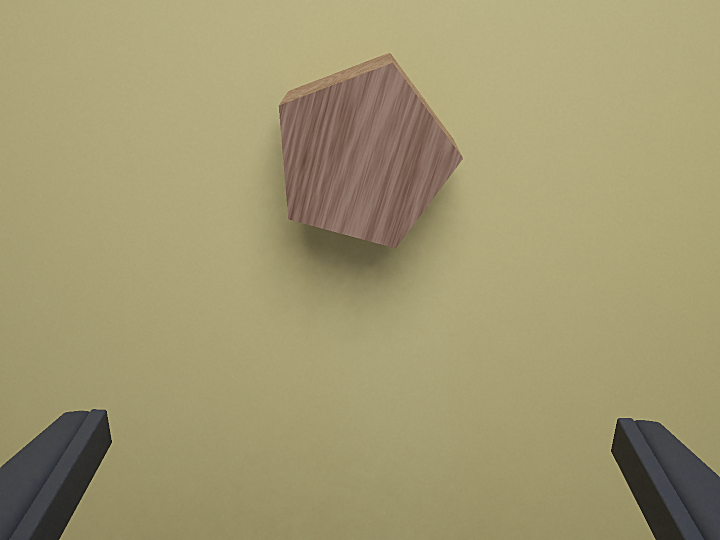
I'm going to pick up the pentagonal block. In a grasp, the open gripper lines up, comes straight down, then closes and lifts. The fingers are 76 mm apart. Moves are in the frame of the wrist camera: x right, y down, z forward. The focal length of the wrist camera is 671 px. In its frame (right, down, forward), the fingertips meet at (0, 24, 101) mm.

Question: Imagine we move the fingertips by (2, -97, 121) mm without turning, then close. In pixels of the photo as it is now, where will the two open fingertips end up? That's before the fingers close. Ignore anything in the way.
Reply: (251, 47) and (480, 50)

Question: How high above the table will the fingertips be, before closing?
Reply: 5 mm

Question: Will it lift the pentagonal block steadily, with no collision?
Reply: No.

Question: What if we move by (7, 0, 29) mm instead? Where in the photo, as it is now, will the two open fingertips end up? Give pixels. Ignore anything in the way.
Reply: (199, 391) and (589, 397)

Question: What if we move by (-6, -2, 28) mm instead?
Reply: (133, 382) and (527, 388)
